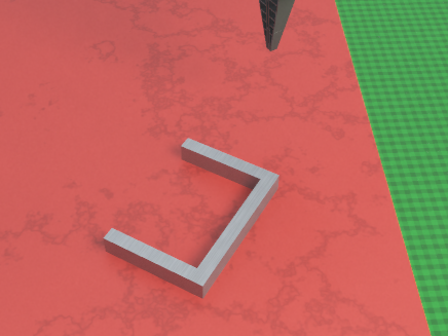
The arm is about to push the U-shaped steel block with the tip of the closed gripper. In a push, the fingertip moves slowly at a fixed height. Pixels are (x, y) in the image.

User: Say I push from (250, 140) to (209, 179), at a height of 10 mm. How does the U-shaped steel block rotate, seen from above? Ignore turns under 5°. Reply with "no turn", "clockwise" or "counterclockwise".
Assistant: counterclockwise
